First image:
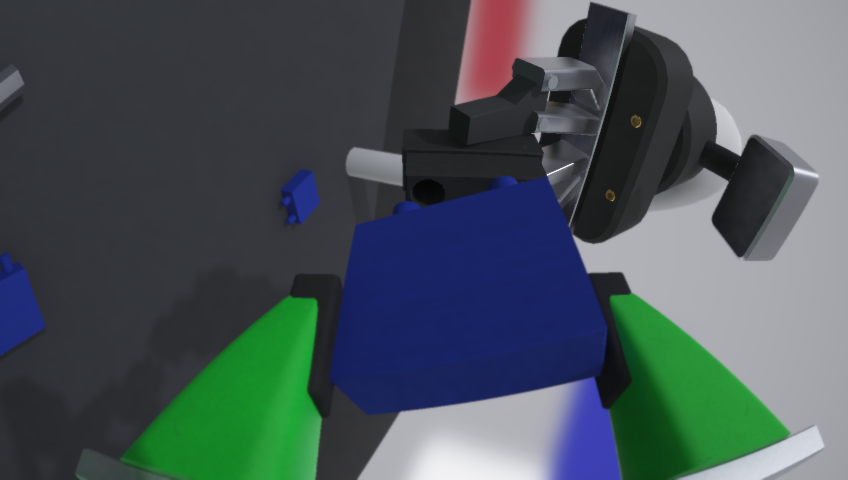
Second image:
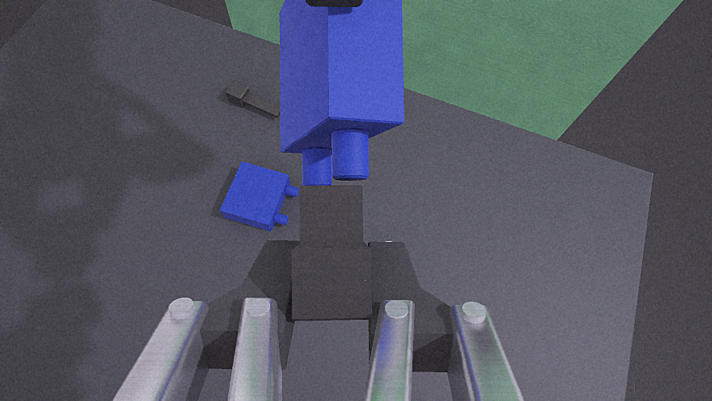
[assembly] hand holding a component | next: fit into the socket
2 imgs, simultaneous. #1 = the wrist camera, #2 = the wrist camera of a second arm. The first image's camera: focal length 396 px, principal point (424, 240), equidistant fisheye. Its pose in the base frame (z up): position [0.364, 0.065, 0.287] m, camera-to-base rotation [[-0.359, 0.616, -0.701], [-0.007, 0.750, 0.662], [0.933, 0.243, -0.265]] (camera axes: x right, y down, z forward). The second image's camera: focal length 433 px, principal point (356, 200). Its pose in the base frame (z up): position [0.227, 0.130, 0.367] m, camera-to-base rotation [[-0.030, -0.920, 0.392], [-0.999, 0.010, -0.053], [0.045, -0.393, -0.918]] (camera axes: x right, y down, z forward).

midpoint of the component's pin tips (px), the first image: (454, 199)
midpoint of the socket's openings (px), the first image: (476, 195)
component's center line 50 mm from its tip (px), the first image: (468, 353)
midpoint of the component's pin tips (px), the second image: (332, 183)
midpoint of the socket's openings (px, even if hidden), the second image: (332, 191)
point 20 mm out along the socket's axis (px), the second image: (331, 111)
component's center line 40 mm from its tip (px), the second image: (330, 35)
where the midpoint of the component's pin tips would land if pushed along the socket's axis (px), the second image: (332, 192)
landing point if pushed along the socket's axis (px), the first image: (454, 195)
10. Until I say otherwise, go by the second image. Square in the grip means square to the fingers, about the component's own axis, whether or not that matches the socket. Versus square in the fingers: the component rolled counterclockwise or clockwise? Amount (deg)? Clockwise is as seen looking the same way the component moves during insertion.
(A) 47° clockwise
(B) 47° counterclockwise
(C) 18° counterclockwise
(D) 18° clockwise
C
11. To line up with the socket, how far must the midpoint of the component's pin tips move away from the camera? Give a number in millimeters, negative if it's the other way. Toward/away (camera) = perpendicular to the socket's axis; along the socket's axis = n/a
-6.6
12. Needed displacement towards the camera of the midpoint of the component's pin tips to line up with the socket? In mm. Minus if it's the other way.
6.6
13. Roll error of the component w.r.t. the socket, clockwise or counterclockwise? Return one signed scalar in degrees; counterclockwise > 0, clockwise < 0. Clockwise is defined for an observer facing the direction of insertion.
19
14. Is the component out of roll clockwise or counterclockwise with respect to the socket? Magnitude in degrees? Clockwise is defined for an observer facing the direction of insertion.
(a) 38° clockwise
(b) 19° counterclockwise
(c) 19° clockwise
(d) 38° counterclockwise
b
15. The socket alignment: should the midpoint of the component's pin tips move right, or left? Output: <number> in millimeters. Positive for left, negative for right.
-0.1
